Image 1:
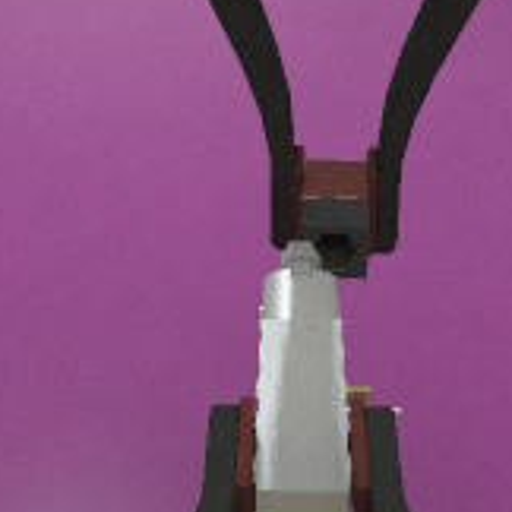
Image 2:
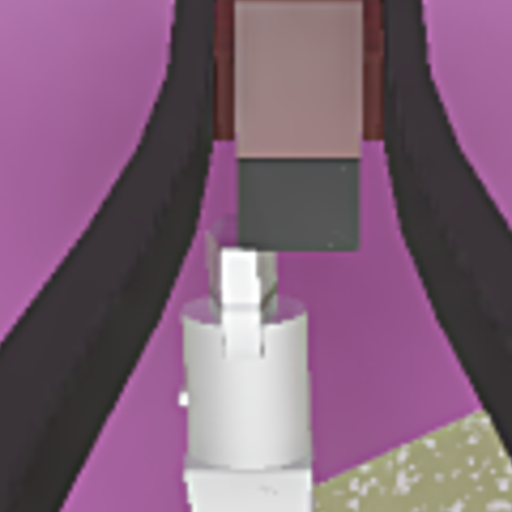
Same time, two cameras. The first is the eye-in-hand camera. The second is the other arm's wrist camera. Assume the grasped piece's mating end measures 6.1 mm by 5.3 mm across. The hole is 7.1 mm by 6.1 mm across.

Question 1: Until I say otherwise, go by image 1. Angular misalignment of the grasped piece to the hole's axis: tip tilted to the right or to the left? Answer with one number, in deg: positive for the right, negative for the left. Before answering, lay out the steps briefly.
Tip at (300, 255)
50 mm back along its center line: (302, 458)
If it were straight, that would be at (288, 457)
The difference has a component of 13.6 px to the right
At about 8.29 px/mm, that's 13.6 / 8.29 = 1.6 mm
Its rear end leans asin(1.6 / 50) = 2° that way, so its tip points to the left
=> -2
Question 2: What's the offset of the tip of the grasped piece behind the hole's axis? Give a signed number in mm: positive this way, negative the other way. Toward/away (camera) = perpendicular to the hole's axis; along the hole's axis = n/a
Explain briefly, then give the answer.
Image 1: tip at (300, 255), hole at (333, 251)
Image 2: tip at (240, 230), hole at (298, 217)
Let g be the gap along the axis, d the offset away from image 1's camera, and s the offset to the right in image 1
s ≈ -5.2 mm
In image 1 it looks 0.8 mm out along the axis: 0.48 g + 0.88 d + 0.02 s = 0.8
In image 2 it looks 1.0 mm out along the axis: 0.81 g - 0.58 d = 1.0
Solving: g = 1.4 mm, d = 0.3 mm
=> 0.3
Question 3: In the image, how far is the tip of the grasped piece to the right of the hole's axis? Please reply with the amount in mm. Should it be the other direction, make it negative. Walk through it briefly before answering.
Tip at (300, 255), hole at (333, 251)
Gap along the axis ≈ 1.4 mm
Pushed straight in, it lands at (300, 251)
Its miss has a component of 33.2 px to the left
Scale that way ≈ 6.37 px/mm
Offset = 33.2 / 6.37 = 5.2 mm
=> -5.2
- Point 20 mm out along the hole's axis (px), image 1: (333, 319)
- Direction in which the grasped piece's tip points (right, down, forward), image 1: [0.05, -0.31, 0.95]
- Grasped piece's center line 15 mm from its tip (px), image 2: (246, 377)
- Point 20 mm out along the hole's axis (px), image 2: (298, 413)
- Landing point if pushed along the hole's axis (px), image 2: (240, 216)
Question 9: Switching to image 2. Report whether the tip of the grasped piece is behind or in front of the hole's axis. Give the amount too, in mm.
0.3 mm behind
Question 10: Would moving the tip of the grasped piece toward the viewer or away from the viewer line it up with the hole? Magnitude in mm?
0.3 mm toward
